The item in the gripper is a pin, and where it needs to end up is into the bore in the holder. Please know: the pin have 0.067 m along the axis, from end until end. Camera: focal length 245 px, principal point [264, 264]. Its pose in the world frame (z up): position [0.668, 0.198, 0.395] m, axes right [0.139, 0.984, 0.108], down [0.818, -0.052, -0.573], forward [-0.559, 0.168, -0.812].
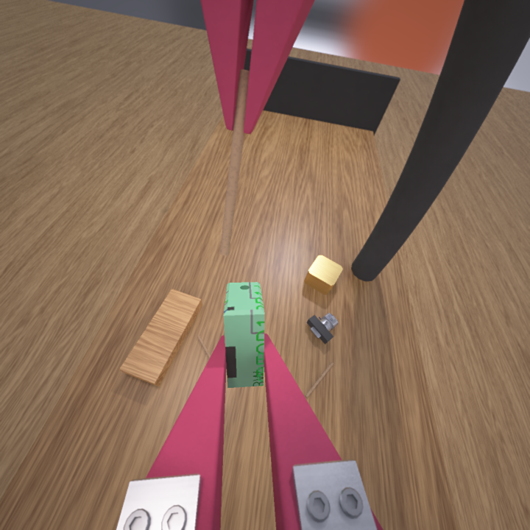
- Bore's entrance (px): [244, 287]
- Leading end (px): [224, 253]
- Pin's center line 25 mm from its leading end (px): [230, 198]
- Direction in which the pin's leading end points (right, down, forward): [-0.18, 0.88, 0.44]
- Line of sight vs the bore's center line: 63°
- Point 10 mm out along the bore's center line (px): [244, 268]
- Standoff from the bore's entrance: 16.6 mm
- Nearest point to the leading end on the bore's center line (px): [244, 254]
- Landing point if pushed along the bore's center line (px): [225, 286]
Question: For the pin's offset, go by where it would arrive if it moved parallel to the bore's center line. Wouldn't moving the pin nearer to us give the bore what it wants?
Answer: Yes
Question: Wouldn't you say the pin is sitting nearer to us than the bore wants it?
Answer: No
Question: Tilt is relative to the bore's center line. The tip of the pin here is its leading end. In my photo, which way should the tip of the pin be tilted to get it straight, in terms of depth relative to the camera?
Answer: Toward the camera
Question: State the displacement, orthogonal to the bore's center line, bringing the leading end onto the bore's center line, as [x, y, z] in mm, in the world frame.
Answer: [2.3, 8.8, 1.5]
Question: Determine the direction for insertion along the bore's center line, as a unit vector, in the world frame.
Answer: [0.54, 0.00, -0.84]
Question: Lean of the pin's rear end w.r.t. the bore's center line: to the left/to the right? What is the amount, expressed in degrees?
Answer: Right, 9°
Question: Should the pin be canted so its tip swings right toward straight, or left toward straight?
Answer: Right
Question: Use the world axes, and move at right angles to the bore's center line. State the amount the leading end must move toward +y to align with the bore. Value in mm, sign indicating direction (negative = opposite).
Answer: 8.8
